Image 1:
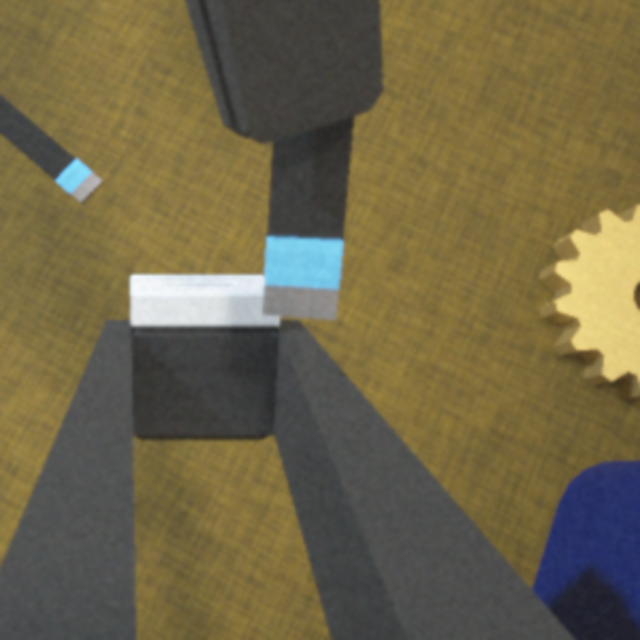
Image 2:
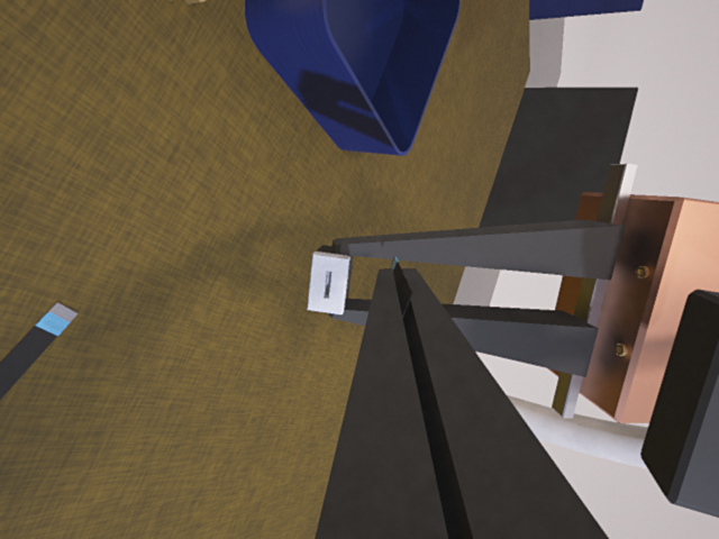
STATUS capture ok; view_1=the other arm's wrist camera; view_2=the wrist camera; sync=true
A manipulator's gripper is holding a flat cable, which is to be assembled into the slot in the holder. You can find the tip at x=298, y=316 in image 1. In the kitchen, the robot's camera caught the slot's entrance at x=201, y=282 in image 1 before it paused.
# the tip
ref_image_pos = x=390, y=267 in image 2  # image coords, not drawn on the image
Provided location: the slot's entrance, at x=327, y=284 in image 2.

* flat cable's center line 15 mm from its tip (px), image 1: x=307, y=197
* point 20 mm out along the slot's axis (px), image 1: x=204, y=151
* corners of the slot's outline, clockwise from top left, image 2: x=326, y=270, x=331, y=271, x=328, y=298, x=323, y=297
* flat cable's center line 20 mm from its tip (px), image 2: x=395, y=280
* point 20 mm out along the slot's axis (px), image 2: x=317, y=300
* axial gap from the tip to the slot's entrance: 0.0003 m
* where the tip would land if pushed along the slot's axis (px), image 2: x=390, y=267
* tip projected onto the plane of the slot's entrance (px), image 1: x=298, y=319
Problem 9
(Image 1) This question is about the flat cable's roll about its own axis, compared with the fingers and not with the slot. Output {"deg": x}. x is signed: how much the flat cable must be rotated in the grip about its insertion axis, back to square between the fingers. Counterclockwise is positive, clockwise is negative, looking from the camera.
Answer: {"deg": 21}
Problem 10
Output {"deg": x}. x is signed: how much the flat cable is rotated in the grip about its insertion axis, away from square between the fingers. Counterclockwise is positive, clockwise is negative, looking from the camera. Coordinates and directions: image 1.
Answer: {"deg": -21}
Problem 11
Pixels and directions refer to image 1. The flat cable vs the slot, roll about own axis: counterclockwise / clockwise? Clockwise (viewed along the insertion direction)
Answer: clockwise
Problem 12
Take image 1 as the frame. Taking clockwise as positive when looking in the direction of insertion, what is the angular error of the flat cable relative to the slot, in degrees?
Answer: 13°
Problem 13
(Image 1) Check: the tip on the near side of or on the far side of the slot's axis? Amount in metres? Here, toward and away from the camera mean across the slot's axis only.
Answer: 0.0203 m to the near side
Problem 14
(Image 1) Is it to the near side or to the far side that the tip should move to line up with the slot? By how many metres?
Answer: 0.0203 m to the far side
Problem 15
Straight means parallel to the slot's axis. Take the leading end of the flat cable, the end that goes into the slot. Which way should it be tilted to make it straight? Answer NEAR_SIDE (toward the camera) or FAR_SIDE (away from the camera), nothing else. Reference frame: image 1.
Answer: NEAR_SIDE
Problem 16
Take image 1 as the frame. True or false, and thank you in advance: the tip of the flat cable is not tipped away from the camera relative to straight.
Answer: False
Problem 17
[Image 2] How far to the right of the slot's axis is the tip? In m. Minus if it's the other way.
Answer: 0.0233
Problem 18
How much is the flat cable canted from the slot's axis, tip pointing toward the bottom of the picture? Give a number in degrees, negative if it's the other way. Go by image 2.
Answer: -1
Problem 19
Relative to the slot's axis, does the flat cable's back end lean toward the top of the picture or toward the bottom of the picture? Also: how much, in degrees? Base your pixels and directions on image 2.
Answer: 1° down
